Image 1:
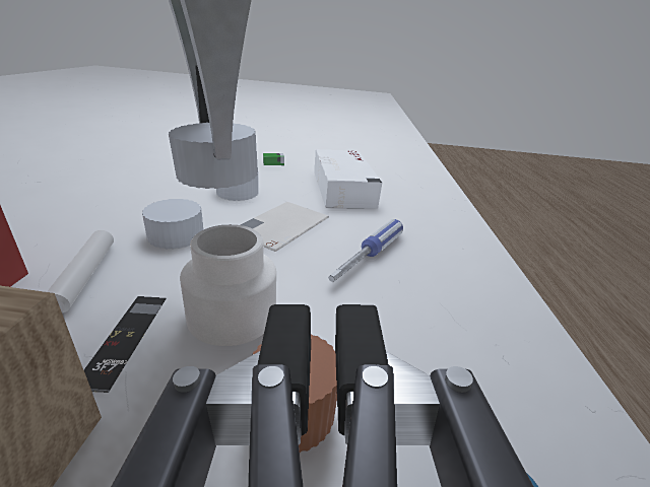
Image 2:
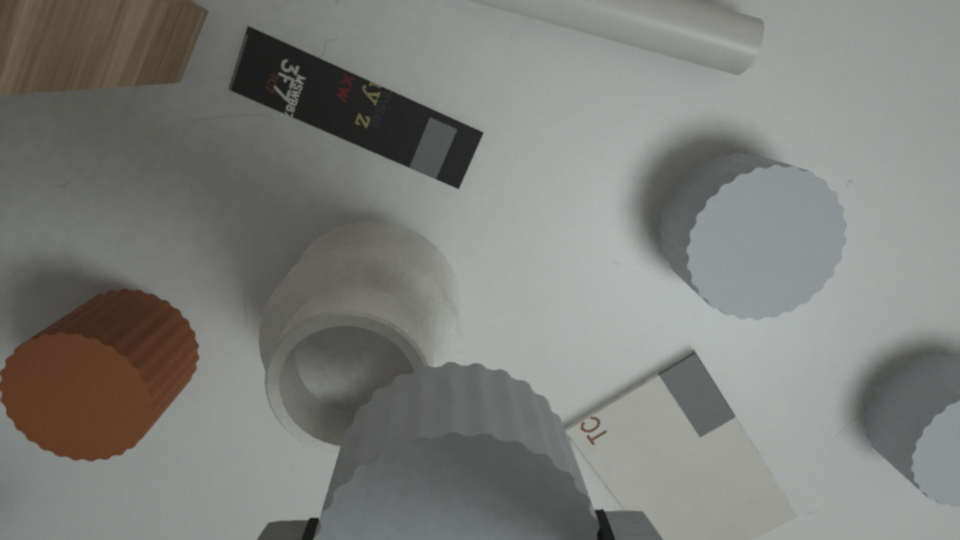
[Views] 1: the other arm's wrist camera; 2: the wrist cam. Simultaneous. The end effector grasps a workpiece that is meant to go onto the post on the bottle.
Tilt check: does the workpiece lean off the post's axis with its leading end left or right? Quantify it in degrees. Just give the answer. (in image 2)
0°

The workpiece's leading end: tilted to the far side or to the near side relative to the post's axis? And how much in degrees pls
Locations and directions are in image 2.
far side, 3°

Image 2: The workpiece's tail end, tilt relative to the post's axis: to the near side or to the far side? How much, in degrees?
near side, 3°
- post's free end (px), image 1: (227, 240)
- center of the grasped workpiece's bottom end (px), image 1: (218, 173)
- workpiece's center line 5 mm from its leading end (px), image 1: (217, 165)
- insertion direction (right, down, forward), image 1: [-0.08, 0.86, 0.50]
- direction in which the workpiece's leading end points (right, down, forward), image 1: [-0.04, 0.86, 0.51]
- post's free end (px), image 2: (348, 388)
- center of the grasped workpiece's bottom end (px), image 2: (456, 468)
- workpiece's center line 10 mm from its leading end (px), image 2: (457, 503)
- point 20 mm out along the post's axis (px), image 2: (332, 440)
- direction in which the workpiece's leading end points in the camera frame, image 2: [-0.05, -0.28, 0.96]
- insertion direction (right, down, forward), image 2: [-0.04, -0.32, 0.95]
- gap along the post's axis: 28.4 mm
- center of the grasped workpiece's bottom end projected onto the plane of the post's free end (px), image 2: (455, 390)
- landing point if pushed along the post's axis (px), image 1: (221, 220)
